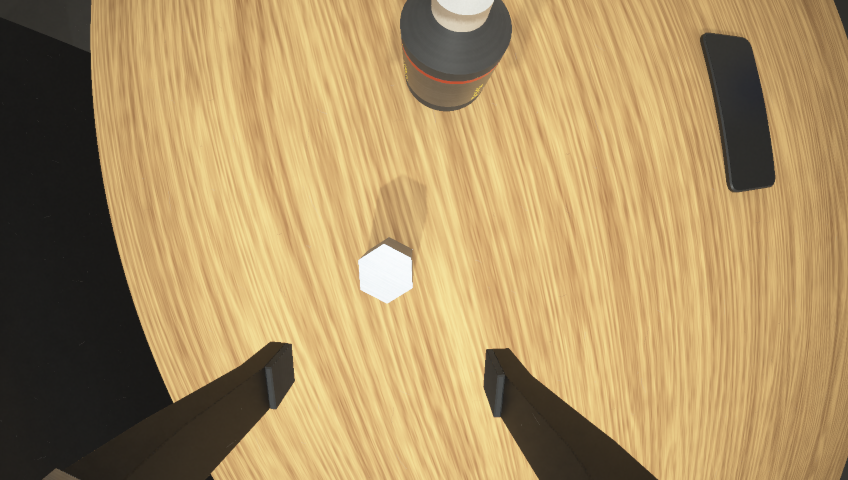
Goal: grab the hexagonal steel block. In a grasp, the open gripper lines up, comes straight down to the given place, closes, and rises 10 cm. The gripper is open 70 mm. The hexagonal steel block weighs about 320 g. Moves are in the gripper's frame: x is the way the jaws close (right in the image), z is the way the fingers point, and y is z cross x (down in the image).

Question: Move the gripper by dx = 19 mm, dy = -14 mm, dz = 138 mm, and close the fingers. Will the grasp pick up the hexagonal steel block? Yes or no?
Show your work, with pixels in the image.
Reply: Open fingertips: [379, 265] and [480, 267]
Their height above the table: 17 mm
Way in: a finger hits the hexagonal steel block at [375, 261].
Answer: No

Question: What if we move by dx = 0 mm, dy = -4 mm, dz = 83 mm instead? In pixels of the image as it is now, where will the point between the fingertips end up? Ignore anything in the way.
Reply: [398, 299]

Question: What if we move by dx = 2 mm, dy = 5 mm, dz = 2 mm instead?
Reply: [392, 378]

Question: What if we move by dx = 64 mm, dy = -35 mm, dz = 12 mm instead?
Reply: [558, 269]

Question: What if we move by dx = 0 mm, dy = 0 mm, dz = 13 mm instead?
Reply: [389, 354]
